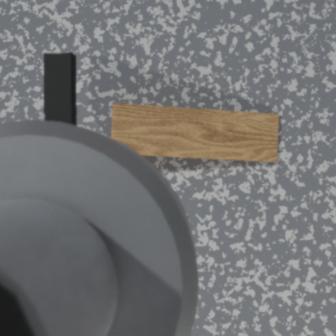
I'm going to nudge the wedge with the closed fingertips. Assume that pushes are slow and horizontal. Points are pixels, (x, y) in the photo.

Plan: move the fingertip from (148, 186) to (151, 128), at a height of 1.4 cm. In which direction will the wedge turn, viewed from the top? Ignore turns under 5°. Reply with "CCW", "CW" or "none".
CW
